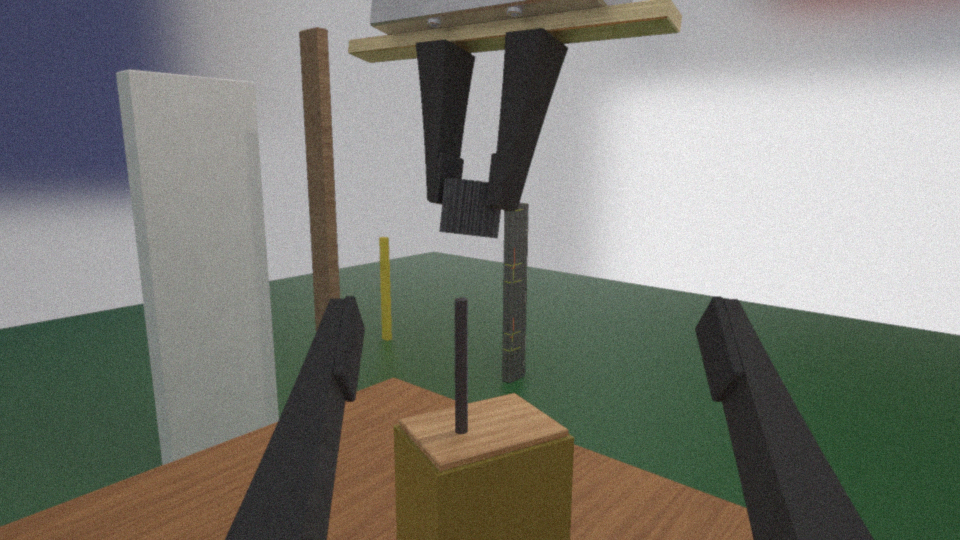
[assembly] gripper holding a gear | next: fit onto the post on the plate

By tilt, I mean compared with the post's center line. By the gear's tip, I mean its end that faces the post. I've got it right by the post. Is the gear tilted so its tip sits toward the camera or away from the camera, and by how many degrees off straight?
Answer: Tip toward the camera, 8°
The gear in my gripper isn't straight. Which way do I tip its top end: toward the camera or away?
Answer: Toward the camera.
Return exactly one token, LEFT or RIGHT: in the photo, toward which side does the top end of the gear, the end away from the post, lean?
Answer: RIGHT
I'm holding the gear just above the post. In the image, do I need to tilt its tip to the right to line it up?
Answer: Yes
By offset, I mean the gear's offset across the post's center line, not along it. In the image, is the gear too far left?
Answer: No
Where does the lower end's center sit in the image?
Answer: [468, 235]
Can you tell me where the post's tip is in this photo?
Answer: [461, 299]
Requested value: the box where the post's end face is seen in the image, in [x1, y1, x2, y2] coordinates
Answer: [454, 297, 468, 301]
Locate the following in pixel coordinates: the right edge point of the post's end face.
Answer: [468, 299]
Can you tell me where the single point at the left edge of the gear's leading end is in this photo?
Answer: [442, 232]
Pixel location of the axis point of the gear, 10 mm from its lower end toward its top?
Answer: [471, 208]
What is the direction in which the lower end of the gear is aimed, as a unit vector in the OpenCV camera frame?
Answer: [-0.11, 0.99, 0.06]
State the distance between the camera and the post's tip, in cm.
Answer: 22.3 cm
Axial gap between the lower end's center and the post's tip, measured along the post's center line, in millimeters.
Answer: 24.5 mm
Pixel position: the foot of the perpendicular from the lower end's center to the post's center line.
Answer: [461, 235]
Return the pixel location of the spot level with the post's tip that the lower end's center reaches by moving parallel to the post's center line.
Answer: [468, 299]
